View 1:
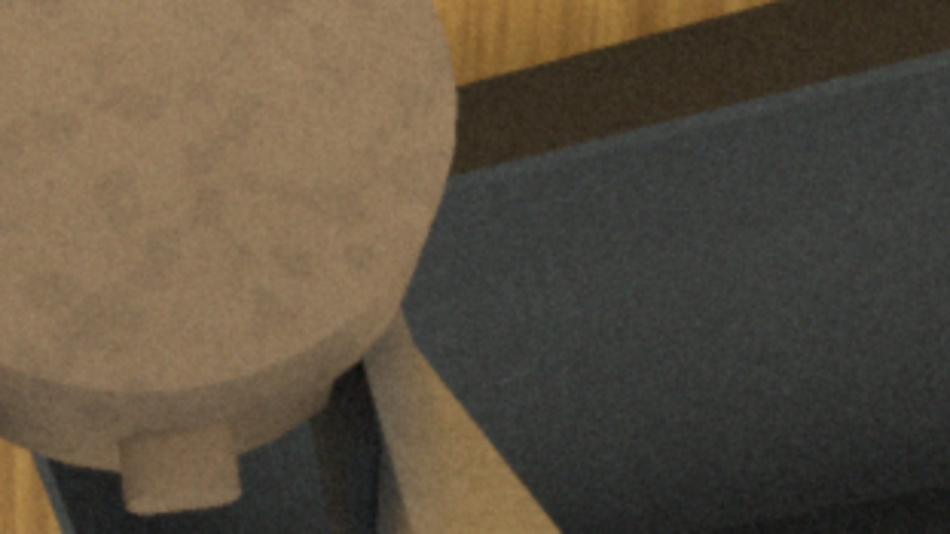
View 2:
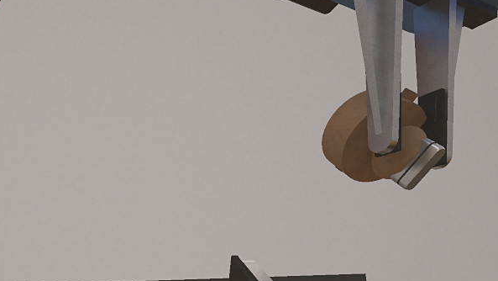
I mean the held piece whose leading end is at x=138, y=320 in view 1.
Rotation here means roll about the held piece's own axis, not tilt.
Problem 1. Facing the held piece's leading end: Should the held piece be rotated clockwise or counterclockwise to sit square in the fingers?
Counterclockwise
